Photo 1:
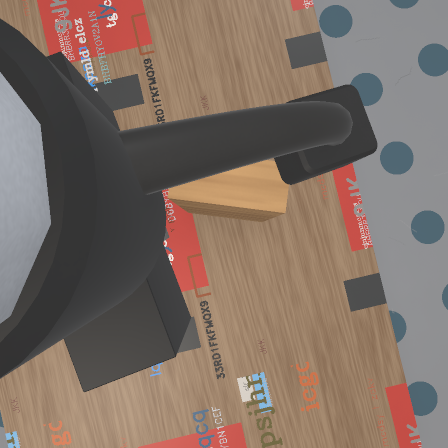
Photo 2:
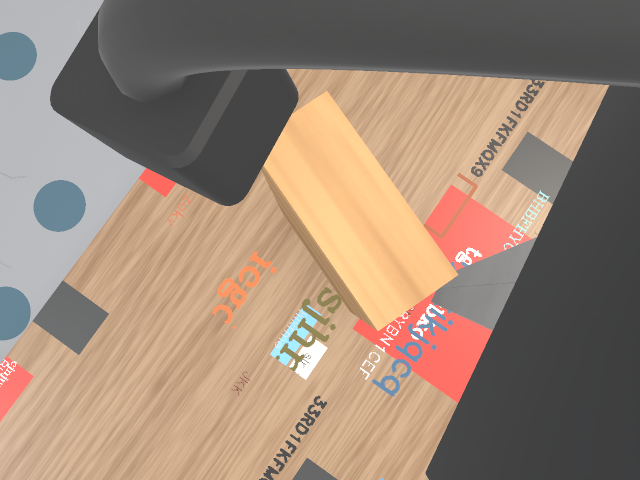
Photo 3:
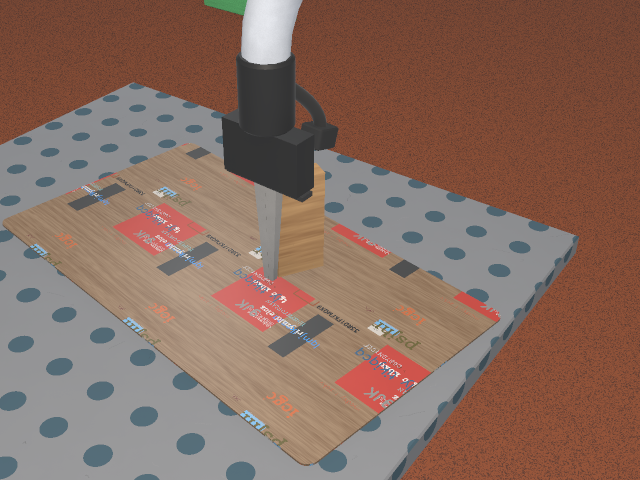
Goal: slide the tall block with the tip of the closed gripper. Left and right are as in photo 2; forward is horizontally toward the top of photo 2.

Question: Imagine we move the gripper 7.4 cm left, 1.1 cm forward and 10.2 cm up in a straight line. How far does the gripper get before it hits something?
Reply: About 2.8 cm
